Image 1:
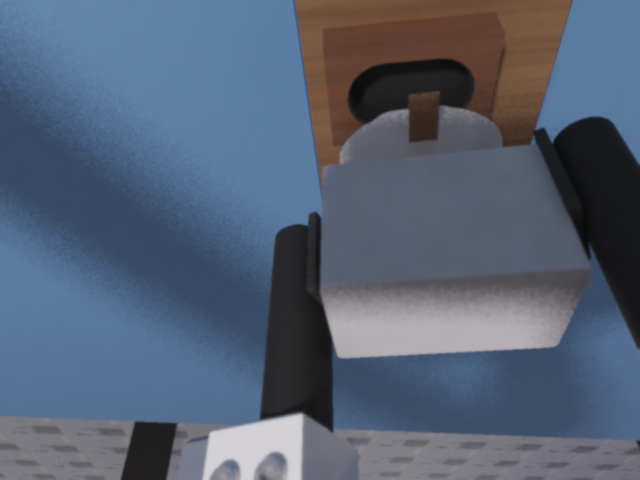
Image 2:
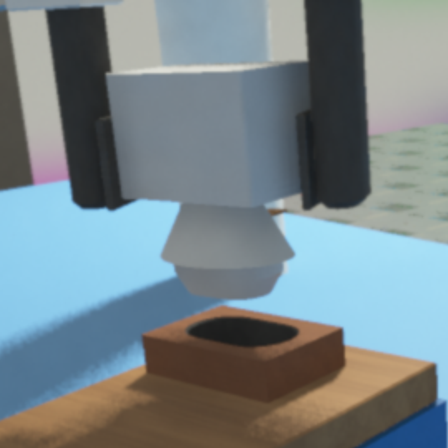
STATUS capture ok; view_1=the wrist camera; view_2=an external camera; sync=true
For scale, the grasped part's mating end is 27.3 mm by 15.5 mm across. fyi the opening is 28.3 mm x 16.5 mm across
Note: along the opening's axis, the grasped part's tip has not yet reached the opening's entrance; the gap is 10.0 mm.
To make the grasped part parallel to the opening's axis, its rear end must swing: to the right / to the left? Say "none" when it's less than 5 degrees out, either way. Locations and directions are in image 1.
none

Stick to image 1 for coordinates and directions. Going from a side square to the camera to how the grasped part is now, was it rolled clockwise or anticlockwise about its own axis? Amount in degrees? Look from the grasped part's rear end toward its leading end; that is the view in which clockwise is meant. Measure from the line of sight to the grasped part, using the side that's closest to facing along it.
7.8 degrees clockwise

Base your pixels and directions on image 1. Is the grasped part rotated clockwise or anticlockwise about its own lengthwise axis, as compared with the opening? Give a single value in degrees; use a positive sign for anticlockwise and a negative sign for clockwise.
2.6

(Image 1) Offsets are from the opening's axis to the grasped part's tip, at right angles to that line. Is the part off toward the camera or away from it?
away

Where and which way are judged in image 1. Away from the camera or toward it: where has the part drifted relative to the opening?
Away from it

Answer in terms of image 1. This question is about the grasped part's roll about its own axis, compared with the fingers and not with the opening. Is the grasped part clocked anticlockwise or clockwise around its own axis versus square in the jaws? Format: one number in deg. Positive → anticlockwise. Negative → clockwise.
-19.9

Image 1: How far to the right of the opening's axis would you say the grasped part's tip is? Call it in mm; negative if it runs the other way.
0

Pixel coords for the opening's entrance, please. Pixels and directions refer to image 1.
(410, 95)

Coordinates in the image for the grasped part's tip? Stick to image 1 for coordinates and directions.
(415, 130)

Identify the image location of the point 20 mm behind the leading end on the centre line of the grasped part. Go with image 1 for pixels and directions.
(426, 193)

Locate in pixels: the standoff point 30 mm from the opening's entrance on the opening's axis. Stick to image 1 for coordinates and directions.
(428, 184)

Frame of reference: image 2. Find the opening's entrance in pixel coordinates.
(241, 330)

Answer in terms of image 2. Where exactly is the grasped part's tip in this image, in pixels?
(230, 291)

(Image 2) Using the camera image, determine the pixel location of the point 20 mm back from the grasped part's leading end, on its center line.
(221, 202)

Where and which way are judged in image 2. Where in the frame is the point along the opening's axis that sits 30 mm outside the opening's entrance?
(229, 200)

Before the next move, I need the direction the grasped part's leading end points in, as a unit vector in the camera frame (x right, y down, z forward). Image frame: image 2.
[0.07, 0.95, 0.31]

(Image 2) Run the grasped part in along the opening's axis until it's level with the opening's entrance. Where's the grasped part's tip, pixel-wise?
(234, 333)

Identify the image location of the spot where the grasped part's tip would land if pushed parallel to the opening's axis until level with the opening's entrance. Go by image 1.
(409, 103)
